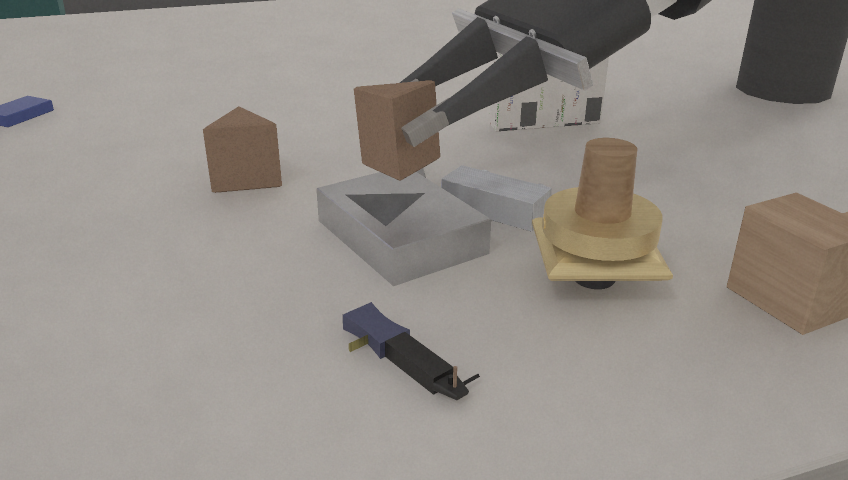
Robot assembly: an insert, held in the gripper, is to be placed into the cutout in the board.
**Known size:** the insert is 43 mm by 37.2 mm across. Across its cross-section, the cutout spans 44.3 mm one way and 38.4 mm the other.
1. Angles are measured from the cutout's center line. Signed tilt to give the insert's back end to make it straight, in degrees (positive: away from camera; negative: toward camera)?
-7.5°
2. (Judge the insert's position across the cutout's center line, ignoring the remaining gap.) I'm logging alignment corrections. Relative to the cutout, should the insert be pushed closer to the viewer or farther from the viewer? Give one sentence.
It should be pushed closer to the viewer.
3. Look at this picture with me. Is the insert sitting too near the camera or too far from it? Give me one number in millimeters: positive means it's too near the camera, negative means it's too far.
-5 mm
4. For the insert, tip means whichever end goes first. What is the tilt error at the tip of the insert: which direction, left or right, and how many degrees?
Right, 4.6°
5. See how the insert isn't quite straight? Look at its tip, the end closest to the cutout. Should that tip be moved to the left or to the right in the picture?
Left
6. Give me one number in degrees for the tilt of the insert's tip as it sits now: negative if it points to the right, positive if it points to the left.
-4.6°
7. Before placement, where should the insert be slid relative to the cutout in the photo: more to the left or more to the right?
It should be slid more to the left.
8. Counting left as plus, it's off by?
-9 mm
